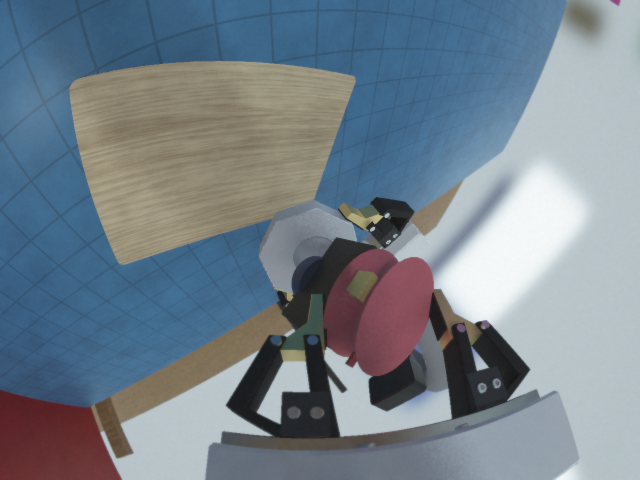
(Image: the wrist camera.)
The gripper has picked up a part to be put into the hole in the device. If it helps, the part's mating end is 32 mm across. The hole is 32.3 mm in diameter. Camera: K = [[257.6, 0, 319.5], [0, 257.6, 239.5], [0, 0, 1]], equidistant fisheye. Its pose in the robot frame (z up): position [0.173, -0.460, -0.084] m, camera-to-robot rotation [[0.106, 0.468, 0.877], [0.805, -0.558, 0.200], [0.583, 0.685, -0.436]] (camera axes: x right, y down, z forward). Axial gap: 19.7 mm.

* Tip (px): (311, 279)
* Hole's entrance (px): (316, 257)
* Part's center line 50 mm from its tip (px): (368, 305)
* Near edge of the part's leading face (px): (305, 259)
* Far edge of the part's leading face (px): (317, 298)
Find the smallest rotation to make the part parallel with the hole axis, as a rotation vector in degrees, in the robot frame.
[26, 0, 18]
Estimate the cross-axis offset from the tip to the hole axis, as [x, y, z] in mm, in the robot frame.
[-2.9, 6.6, 0.6]
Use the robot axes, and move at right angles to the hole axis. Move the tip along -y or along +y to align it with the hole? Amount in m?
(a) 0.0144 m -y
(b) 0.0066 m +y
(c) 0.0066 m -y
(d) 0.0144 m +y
b
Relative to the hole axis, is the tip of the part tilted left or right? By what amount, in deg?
Left, 31°
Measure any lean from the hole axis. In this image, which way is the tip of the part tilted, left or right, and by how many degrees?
Left, 31 degrees
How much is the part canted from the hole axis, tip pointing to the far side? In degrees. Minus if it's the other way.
9
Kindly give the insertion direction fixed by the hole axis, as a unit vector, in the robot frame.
[0.55, 0.31, -0.77]
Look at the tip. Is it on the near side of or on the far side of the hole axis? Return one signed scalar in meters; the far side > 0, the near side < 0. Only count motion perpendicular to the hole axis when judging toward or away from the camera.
0.0038
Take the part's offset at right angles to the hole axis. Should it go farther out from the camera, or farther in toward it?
Farther in toward the camera, 3.8 mm.
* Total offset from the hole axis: 0.0072 m
